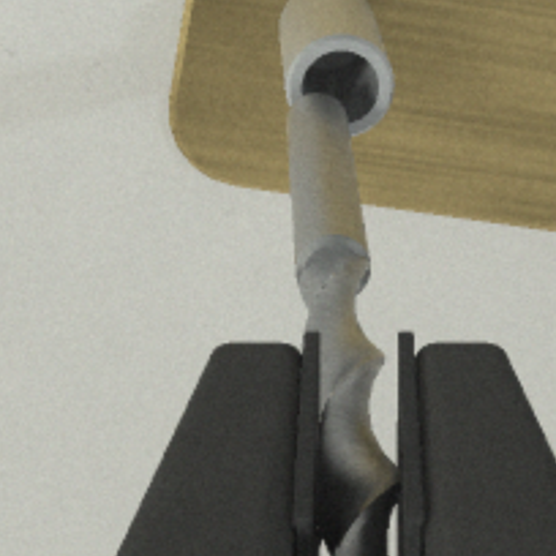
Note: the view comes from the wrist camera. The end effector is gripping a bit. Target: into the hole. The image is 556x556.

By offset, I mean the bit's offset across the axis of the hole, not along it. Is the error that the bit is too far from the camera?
Yes
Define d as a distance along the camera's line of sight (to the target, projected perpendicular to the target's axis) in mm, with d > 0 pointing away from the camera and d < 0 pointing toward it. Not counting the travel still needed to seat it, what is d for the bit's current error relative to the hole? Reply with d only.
2.3
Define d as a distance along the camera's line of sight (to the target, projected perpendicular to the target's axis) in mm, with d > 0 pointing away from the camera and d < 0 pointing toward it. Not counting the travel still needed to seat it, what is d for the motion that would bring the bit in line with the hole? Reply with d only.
-2.3
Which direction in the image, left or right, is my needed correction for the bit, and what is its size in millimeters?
Right, 2.8 mm
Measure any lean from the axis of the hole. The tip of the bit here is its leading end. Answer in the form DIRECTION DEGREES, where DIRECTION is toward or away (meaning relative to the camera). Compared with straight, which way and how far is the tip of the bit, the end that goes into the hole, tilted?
toward 2
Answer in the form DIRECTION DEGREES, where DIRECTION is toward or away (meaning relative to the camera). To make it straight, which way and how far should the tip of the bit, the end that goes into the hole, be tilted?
away 2
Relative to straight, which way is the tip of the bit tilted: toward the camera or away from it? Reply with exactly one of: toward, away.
toward
